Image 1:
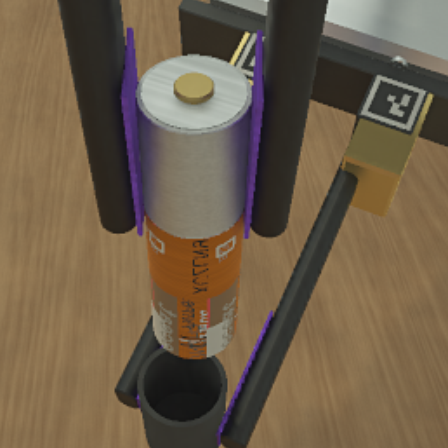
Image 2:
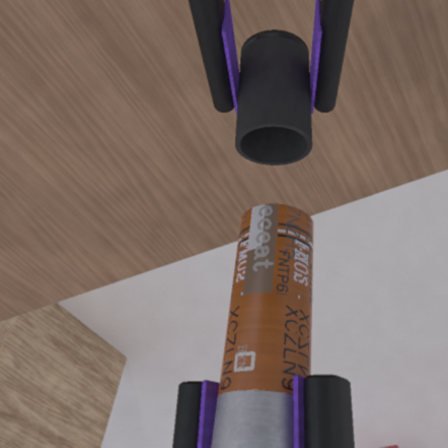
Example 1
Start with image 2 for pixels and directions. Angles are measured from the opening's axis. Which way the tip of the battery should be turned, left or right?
It should be turned to the left.

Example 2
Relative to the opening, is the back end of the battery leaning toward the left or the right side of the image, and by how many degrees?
Toward the left side, 3 degrees

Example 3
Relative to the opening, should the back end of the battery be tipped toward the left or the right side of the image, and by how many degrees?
Toward the right side, 3 degrees

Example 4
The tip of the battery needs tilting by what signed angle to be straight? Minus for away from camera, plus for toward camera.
+7°

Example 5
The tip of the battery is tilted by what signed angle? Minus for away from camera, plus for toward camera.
-7°

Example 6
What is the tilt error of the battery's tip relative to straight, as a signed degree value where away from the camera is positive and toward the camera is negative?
+7°

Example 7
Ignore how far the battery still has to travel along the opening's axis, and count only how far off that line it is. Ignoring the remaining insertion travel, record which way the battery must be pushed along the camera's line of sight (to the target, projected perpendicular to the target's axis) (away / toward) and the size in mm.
Away, 4.8 mm

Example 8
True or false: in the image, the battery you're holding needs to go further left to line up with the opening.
True
